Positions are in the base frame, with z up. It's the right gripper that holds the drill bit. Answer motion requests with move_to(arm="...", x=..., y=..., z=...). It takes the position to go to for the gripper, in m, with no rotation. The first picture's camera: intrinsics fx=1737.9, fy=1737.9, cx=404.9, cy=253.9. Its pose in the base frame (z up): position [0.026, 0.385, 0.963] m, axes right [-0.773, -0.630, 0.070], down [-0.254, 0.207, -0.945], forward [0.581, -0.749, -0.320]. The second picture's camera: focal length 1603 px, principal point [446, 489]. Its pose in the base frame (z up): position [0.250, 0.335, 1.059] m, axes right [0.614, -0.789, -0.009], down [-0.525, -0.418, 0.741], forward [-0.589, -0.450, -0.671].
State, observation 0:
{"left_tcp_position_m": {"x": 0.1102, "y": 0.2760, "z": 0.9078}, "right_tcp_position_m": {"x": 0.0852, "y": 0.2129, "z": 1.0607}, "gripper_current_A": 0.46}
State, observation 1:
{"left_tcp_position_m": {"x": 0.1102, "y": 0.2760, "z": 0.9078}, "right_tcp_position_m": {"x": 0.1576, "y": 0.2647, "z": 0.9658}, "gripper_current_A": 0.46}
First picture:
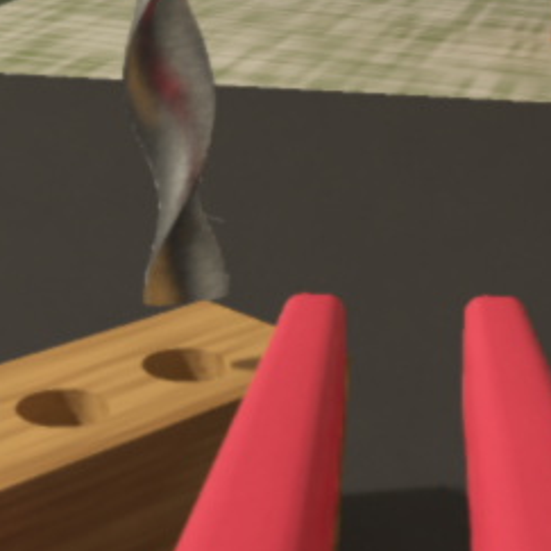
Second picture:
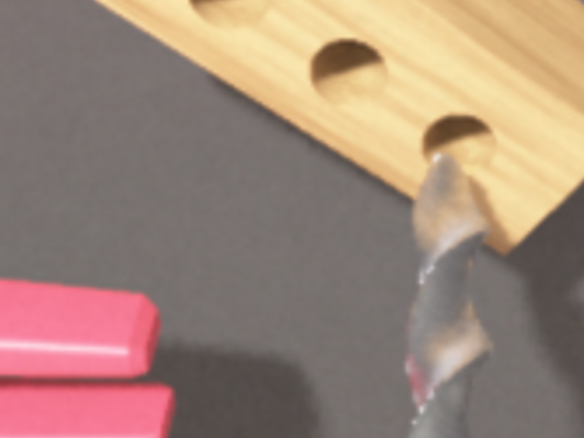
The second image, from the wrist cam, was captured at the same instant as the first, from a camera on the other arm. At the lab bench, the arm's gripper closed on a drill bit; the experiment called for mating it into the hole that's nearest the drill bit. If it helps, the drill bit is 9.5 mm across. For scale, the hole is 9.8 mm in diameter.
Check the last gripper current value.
0.46 A
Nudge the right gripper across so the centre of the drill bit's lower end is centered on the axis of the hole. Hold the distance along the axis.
move_to(arm="right", x=0.1581, y=0.2641, z=0.9658)
